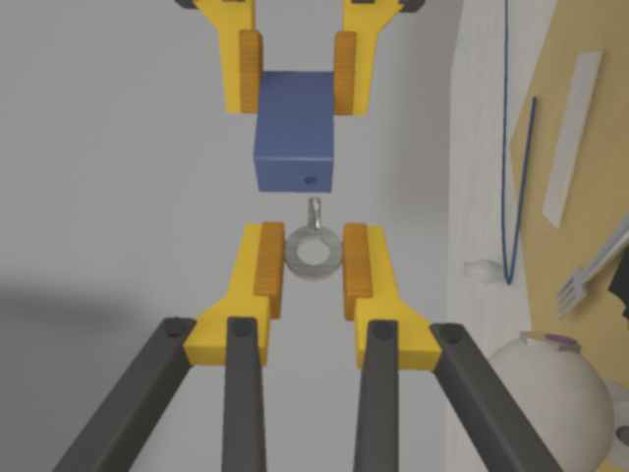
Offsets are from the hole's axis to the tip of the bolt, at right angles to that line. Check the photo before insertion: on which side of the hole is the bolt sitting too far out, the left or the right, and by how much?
The right, 1.1 mm
